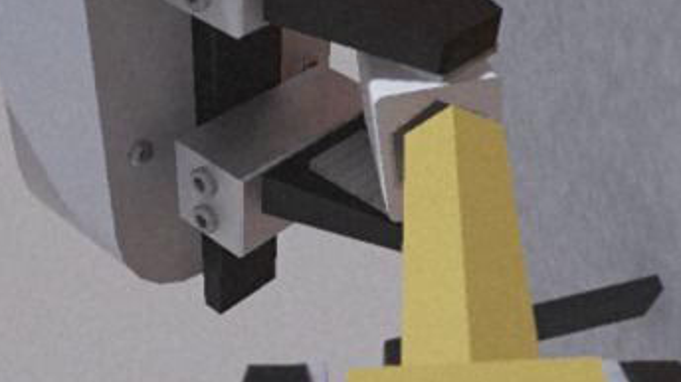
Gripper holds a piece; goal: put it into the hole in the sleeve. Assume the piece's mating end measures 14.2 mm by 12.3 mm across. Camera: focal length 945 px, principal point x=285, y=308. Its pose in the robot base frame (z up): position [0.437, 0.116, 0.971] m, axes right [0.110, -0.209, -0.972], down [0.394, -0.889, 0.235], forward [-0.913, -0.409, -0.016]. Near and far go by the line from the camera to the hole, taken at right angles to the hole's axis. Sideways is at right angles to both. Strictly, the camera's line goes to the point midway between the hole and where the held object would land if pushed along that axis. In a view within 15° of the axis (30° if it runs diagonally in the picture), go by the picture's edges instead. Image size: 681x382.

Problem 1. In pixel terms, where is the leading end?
x=454, y=155
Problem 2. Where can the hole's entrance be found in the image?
x=442, y=152
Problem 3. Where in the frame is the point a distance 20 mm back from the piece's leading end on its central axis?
x=460, y=240
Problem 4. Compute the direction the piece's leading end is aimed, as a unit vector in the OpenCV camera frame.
[0.11, -0.61, 0.78]
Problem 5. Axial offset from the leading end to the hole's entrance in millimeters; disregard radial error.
11.2 mm
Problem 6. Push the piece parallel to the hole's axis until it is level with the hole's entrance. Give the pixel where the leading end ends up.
x=441, y=122
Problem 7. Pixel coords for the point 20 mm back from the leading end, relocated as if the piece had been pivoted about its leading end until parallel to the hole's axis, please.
x=485, y=228
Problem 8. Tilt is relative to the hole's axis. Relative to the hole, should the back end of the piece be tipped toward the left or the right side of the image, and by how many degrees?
Toward the right side, 9 degrees
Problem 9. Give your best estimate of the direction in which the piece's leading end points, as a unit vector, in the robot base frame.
[-0.94, 0.20, -0.26]
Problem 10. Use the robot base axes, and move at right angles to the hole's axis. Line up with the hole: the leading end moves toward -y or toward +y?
-y
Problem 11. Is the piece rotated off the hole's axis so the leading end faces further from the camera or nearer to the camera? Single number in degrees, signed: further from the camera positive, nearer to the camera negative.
-1
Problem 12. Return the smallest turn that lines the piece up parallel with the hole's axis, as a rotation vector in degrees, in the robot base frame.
[1, 8, 3]
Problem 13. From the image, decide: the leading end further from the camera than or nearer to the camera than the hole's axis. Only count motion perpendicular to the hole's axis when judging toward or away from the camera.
Nearer
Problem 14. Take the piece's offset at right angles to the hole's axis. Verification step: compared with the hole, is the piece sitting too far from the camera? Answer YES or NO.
NO
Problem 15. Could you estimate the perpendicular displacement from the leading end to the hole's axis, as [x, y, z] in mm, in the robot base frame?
[-0.7, -4.6, 0.3]
